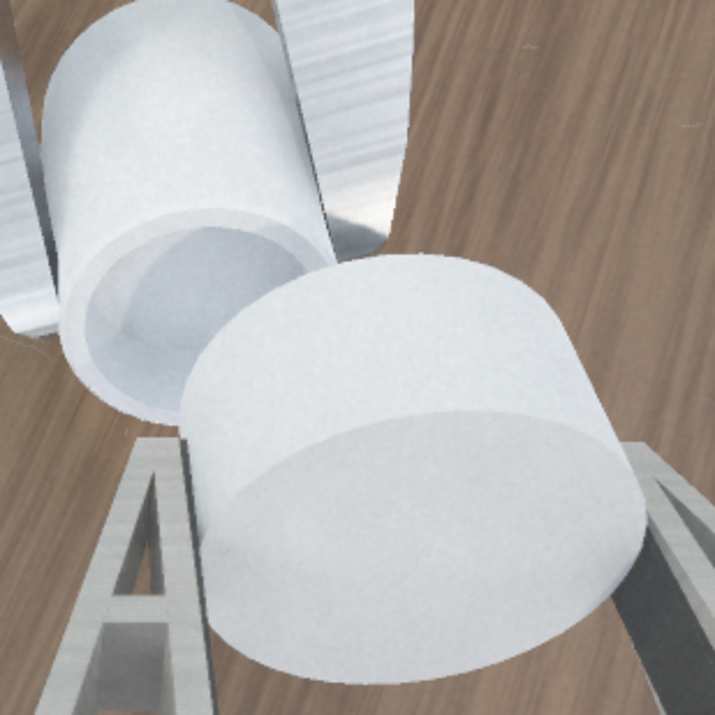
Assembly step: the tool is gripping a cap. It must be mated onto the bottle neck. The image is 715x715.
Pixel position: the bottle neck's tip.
(202, 326)
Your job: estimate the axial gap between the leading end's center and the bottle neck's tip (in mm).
28.0 mm
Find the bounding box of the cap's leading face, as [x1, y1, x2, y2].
[180, 253, 569, 529]
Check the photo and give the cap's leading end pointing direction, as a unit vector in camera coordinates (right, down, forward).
[-0.01, -0.71, 0.71]
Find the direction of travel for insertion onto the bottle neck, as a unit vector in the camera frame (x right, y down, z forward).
[-0.01, -0.68, 0.73]
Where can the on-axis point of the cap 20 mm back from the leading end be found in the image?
(406, 538)
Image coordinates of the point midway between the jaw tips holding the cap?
(383, 472)
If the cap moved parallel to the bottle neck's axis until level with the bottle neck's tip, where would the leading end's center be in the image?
(331, 272)
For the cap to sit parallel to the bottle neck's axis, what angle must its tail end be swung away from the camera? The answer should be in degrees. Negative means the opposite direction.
-2
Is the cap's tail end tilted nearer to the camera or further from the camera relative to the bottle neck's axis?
further
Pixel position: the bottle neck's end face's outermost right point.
(339, 296)
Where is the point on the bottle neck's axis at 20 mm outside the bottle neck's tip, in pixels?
(214, 421)
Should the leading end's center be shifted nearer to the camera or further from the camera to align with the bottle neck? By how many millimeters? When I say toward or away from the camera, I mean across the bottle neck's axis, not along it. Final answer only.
further, 4.5 mm
